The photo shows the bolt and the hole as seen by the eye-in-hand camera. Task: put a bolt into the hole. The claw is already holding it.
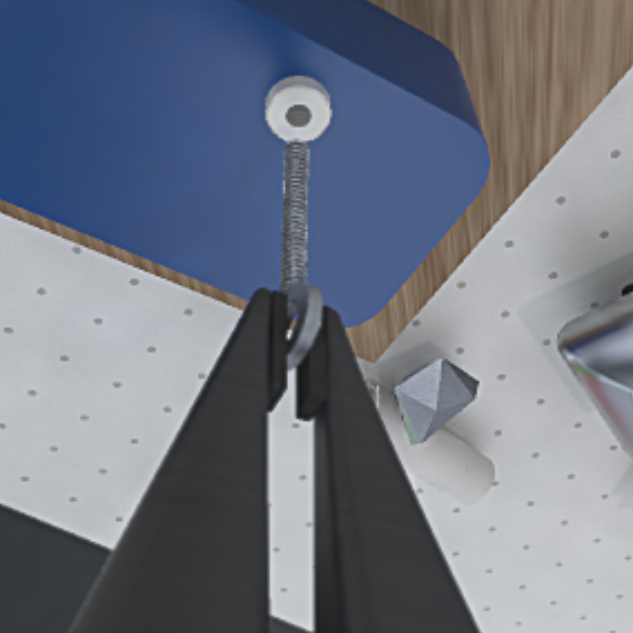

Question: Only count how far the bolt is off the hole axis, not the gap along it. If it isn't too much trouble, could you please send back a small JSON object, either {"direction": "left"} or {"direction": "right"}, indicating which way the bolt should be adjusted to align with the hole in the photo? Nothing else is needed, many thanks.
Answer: {"direction": "right"}

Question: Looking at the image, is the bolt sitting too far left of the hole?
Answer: Yes

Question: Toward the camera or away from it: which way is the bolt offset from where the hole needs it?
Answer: Away

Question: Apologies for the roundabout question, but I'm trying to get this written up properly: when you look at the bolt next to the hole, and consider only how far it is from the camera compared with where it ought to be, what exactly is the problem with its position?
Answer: It's too far from the camera

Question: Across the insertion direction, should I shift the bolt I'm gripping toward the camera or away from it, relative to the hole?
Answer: I should shift it toward the camera.

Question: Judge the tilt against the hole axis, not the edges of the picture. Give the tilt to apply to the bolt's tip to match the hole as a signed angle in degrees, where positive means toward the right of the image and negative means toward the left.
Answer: -4°

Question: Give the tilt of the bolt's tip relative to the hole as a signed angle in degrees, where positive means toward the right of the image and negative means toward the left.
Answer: +4°

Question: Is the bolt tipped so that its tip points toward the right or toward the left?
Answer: Its tip points toward the right.

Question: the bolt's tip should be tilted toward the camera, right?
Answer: no

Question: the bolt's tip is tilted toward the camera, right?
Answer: yes
